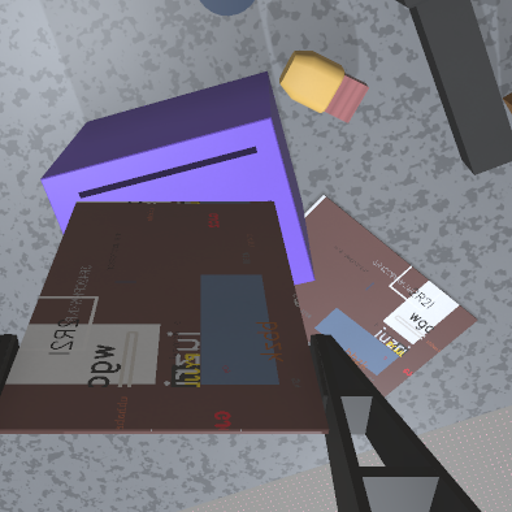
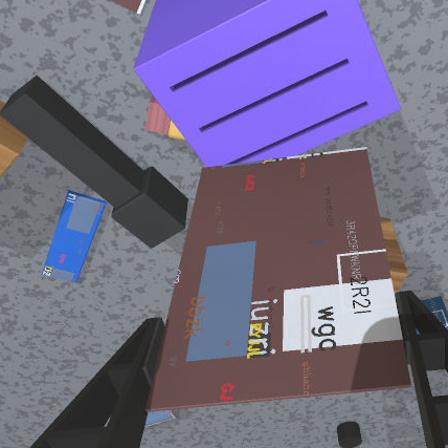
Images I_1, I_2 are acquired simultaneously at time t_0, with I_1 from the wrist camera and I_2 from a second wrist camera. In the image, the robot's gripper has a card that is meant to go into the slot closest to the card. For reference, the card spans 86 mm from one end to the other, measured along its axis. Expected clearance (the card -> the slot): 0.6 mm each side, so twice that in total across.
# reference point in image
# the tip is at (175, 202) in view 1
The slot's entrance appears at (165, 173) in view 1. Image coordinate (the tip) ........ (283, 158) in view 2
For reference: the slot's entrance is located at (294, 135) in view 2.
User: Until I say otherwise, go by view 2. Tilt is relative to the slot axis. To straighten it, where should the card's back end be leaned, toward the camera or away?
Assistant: It should be leaned away from the camera.

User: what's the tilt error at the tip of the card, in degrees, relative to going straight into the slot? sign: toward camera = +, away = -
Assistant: -2°

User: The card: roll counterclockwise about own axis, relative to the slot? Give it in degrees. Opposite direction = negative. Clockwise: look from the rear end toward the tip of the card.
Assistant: -17

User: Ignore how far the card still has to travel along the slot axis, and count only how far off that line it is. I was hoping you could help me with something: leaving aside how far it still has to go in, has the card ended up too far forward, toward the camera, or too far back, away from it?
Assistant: forward

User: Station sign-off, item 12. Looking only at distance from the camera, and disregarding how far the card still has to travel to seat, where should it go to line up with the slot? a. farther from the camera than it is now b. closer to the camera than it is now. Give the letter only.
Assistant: a
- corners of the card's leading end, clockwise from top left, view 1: (81, 200), (269, 200), (268, 203), (81, 203)
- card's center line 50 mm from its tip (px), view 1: (167, 304)
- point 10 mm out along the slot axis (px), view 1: (161, 185)
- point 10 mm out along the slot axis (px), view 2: (297, 152)
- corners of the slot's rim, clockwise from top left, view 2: (225, 164), (365, 101), (367, 105), (228, 168)
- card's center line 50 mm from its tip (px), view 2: (280, 269)
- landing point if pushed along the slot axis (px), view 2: (280, 132)
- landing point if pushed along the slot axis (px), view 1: (181, 181)
